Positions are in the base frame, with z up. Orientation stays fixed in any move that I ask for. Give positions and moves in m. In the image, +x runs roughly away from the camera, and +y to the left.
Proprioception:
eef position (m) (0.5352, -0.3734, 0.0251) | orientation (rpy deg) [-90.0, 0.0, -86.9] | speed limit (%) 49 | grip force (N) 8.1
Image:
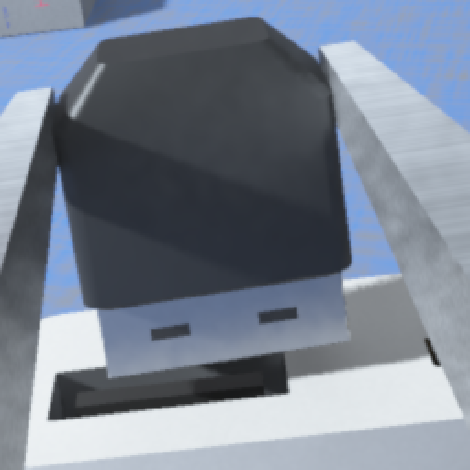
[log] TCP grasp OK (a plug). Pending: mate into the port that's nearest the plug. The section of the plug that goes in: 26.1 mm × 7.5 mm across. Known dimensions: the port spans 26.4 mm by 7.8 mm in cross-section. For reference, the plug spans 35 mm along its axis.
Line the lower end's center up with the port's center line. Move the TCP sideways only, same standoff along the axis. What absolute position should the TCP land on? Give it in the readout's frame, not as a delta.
(0.5349, -0.3663, 0.0251)
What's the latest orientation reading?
[-90.0, 0.0, -86.9]
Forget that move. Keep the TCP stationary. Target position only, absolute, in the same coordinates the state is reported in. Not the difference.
(0.5352, -0.3734, 0.0251)
